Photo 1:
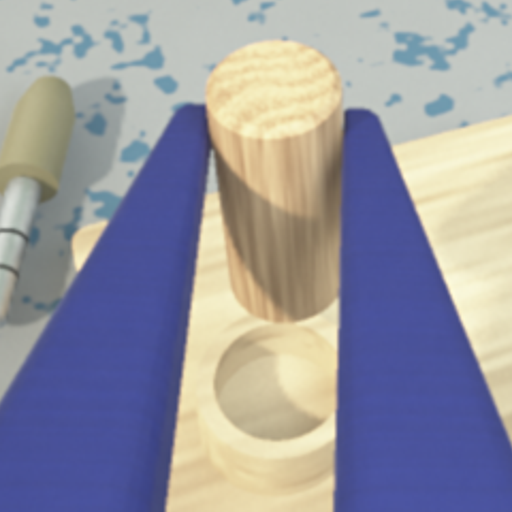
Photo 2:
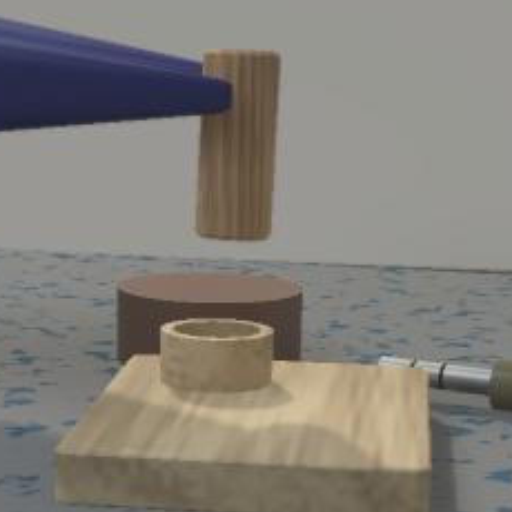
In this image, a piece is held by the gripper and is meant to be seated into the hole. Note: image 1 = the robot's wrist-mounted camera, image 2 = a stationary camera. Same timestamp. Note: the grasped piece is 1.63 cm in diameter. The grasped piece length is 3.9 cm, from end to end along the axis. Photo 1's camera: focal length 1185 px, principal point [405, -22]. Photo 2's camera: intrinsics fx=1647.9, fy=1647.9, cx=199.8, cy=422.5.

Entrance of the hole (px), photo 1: [279, 379]
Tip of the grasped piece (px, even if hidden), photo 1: [288, 277]
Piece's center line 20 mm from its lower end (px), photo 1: [281, 186]
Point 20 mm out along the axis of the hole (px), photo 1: [279, 303]
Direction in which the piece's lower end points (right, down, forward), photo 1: [-0.02, 0.76, 0.65]
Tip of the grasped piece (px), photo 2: [232, 237]
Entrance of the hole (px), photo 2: [217, 329]
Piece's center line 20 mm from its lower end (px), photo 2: [237, 143]
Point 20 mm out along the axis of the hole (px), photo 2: [219, 238]
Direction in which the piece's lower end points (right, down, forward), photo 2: [-0.05, 0.98, 0.20]
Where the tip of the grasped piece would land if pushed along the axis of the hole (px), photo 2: [230, 331]
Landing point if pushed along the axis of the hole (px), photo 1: [287, 356]
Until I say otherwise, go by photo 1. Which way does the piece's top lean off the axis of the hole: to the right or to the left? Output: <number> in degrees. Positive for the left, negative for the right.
3
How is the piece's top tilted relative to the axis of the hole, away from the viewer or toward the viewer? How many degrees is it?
1 degree away
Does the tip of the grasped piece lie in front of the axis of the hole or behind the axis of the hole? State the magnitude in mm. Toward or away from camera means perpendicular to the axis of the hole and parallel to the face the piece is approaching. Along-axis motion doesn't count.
3.8 mm behind
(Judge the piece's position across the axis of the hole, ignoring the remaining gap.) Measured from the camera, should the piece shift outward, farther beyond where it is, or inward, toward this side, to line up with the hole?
Inward
